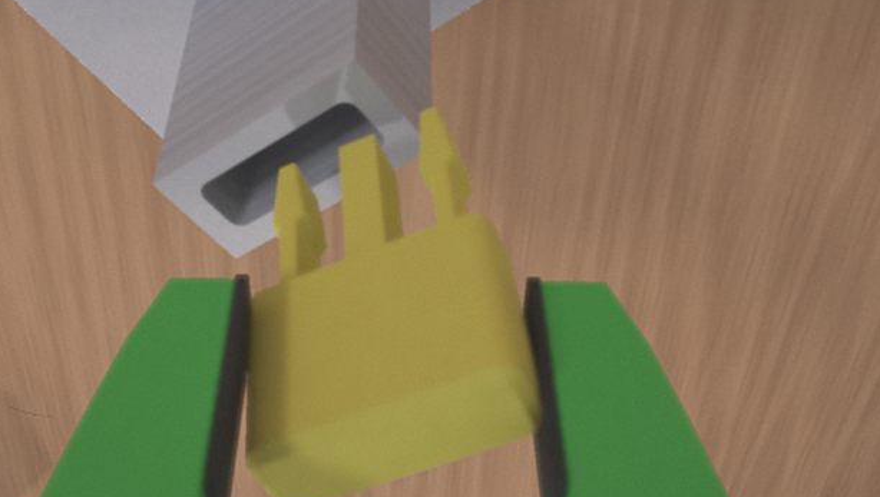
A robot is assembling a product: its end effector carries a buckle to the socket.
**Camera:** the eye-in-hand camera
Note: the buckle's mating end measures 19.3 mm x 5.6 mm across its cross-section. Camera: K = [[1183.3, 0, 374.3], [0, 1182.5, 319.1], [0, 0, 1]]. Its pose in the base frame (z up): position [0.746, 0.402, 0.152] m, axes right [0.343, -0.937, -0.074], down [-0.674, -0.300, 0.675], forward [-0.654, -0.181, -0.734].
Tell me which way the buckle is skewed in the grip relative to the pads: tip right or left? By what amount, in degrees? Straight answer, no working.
Left, 4°
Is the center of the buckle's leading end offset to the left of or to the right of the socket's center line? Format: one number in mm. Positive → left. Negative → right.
-7.9
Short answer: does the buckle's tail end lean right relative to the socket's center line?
Yes
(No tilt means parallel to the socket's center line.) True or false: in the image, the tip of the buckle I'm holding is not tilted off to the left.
False
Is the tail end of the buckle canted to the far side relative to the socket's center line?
No
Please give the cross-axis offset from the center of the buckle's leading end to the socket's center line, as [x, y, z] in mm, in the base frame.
[-6.7, 6.4, 0.1]
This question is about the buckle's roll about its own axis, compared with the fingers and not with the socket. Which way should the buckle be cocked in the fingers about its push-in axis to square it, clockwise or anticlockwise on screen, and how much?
clockwise, 24°
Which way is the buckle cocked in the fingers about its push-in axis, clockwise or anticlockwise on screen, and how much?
anticlockwise, 24°
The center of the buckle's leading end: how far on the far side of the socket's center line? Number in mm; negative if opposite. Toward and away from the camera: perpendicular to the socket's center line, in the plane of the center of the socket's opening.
-4.8
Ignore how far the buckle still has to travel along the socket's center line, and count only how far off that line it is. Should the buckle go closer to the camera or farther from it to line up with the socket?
Farther
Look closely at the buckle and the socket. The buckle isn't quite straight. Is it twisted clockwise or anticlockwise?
clockwise
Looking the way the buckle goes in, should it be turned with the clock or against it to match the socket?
Against it
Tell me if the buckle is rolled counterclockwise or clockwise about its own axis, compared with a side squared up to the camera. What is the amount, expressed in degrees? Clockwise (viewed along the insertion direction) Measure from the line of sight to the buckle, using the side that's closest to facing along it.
Counterclockwise, 20°
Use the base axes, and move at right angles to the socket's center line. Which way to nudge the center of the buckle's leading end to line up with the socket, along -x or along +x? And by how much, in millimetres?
-x, 6.7 mm
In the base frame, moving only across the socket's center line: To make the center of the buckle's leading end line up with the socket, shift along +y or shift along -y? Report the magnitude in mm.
+y, 6.4 mm
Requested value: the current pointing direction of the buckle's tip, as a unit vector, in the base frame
[-0.03, 0.13, -0.99]
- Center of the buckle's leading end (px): [367, 158]
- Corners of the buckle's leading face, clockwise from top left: [278, 169], [437, 105], [457, 147], [302, 208]
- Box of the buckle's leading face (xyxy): [278, 105, 457, 208]
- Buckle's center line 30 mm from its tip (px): [387, 372]
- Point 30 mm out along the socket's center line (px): [266, 383]
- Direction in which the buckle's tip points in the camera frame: [-0.06, -0.69, 0.72]
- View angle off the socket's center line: 40°
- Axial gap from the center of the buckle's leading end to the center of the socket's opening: 3.5 mm
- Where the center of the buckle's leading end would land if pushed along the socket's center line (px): [368, 136]
